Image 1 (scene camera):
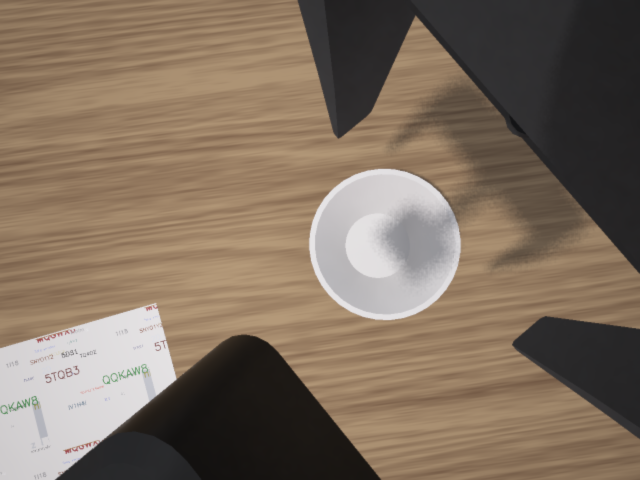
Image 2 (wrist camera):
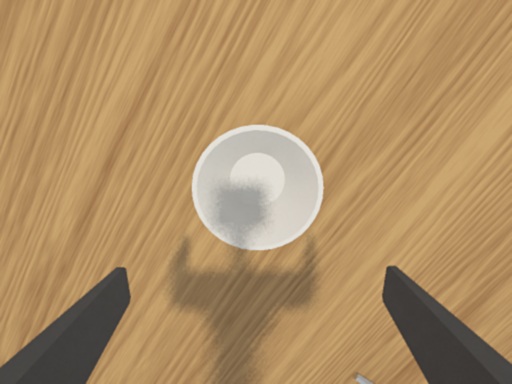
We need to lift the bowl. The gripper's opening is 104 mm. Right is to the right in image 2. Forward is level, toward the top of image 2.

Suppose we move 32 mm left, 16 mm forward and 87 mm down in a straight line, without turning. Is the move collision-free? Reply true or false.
true
